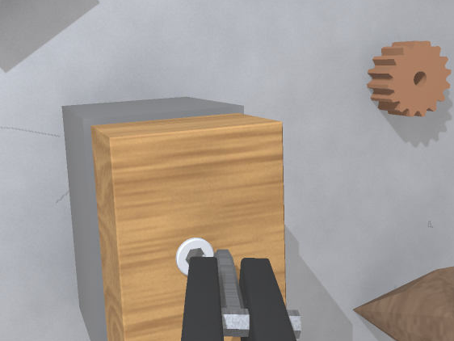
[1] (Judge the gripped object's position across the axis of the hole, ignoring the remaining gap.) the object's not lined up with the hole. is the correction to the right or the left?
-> to the left
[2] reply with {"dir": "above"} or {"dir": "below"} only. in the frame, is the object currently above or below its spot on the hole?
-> {"dir": "above"}
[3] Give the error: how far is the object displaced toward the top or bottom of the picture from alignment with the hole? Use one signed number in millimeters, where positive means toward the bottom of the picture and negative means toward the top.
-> -0.6 mm
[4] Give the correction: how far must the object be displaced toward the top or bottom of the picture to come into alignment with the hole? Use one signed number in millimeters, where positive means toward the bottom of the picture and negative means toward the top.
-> +0.6 mm
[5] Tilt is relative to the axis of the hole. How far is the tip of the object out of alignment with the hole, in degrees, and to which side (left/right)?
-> 18 degrees, right
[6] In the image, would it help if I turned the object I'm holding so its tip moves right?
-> No
